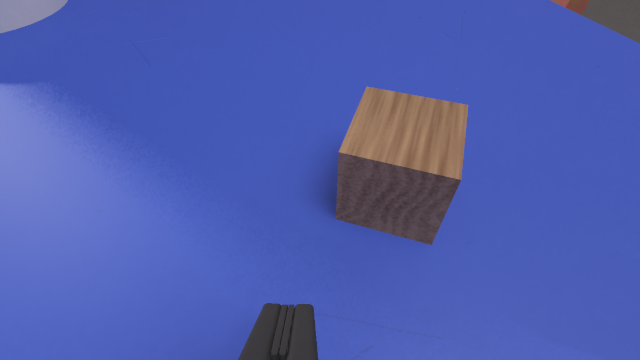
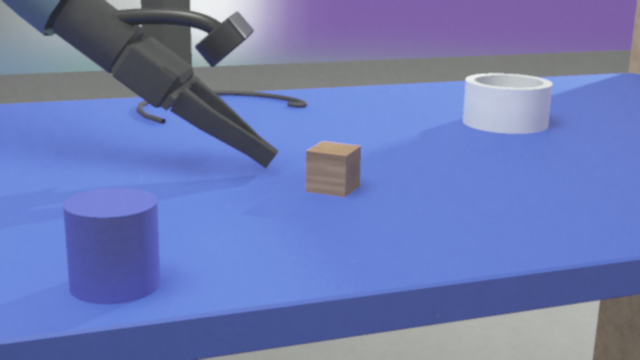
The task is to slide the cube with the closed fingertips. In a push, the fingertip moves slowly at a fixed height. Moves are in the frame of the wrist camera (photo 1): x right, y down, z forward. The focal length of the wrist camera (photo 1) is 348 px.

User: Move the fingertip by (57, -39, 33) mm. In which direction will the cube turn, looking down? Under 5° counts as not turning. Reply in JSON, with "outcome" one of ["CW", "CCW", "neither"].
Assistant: {"outcome": "CCW"}

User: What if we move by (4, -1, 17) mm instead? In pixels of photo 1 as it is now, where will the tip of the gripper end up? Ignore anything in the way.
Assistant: (307, 306)
